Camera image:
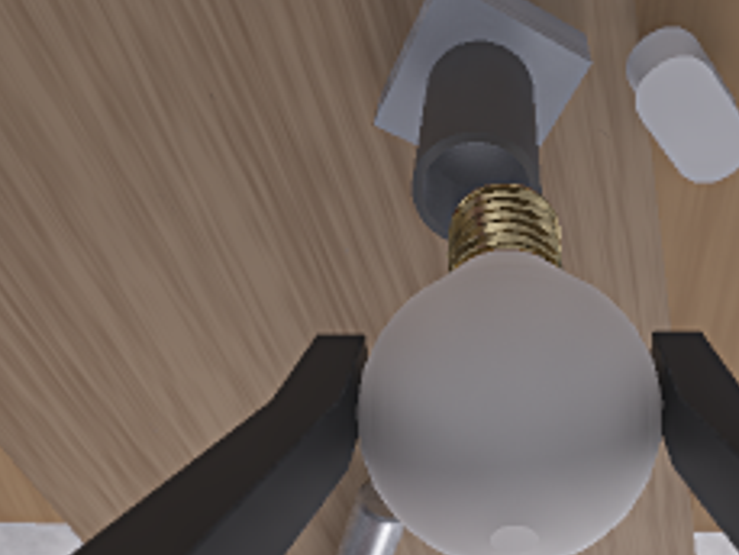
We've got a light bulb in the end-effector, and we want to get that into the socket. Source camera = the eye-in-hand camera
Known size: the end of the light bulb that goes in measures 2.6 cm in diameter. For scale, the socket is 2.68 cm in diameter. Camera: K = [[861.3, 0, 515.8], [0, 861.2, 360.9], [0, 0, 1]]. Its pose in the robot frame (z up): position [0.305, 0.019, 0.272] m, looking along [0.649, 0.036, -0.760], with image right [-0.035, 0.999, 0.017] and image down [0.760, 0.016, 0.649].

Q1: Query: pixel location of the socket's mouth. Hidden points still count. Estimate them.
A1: (476, 192)
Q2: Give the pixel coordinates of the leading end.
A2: (503, 227)
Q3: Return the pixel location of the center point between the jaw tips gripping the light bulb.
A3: (509, 365)
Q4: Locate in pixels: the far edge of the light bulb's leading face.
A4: (502, 267)
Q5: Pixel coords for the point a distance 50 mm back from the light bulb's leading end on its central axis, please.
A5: (508, 379)
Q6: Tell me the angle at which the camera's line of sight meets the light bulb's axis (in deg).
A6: 35.4 degrees
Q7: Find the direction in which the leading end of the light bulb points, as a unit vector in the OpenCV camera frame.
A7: [-0.03, -0.70, 0.72]
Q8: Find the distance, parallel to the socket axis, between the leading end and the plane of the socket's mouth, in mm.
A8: 16 mm
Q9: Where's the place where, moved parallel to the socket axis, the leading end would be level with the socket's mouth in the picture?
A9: (503, 193)
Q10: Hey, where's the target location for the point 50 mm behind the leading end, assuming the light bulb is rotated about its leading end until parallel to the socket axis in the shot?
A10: (505, 367)
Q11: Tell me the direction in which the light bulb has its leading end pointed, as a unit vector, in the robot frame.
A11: [-0.06, -0.02, -1.00]
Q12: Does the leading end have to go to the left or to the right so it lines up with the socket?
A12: Left
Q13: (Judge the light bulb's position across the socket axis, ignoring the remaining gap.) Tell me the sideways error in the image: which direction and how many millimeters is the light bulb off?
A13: Right, 7 mm
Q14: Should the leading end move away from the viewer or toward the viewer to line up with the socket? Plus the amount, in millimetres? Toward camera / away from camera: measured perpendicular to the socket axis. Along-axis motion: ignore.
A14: 0 mm
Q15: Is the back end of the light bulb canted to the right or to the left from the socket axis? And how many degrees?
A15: Right, 0.8 degrees
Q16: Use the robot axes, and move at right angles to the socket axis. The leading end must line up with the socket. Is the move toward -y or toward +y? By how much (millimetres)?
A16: -y, 7 mm
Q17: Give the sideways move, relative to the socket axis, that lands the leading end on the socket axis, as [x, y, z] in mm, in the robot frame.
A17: [-0.2, -6.6, 0.0]
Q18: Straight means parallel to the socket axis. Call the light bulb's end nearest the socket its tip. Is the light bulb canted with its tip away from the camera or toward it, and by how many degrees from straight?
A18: Tip toward the camera, 3.7°
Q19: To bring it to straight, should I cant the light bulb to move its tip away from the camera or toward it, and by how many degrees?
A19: Tip away from the camera, 3.7°
